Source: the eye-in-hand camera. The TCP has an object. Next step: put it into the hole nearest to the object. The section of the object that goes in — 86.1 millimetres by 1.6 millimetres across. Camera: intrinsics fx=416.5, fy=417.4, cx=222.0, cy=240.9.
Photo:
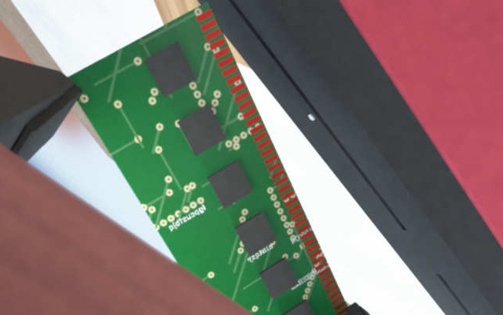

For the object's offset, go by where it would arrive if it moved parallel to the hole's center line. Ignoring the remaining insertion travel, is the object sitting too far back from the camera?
No.

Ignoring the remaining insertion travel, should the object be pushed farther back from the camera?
Yes.

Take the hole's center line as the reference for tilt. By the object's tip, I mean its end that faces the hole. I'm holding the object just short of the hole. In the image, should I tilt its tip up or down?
Up

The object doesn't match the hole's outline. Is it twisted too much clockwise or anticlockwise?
clockwise

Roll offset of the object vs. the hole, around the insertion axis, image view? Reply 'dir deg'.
cw 2

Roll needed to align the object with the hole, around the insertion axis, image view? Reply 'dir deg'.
ccw 2

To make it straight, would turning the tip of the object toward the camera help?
Yes

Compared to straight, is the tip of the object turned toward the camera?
No

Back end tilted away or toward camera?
toward

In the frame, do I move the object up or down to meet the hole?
up

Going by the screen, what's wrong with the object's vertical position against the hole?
It's low

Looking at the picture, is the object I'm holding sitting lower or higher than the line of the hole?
lower
